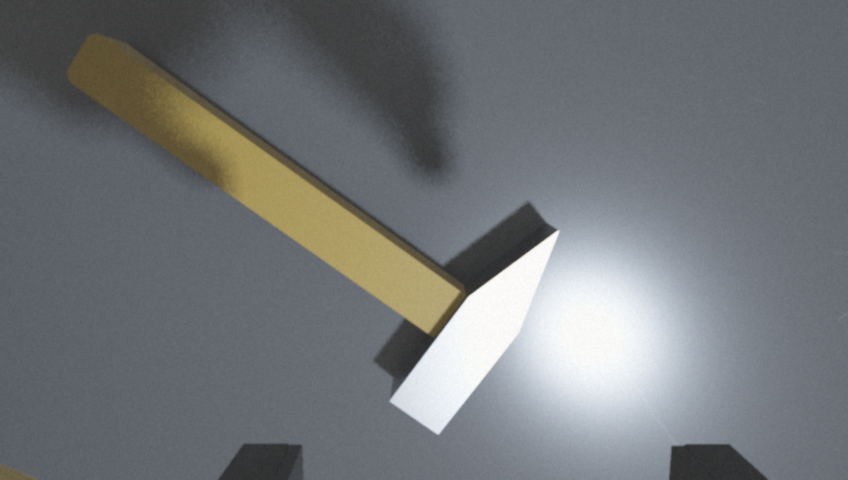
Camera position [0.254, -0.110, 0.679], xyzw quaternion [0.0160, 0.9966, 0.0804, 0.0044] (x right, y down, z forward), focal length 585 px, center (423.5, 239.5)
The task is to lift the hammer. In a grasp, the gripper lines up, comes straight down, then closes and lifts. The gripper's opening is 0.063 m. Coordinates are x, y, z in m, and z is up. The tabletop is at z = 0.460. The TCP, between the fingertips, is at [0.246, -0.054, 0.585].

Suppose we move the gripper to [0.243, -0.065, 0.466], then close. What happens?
A finger hits the hammer on the way in.

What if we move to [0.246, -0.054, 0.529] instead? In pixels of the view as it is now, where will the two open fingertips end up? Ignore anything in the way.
[347, 357] and [582, 358]

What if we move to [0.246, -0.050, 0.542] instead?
[342, 390] and [596, 390]
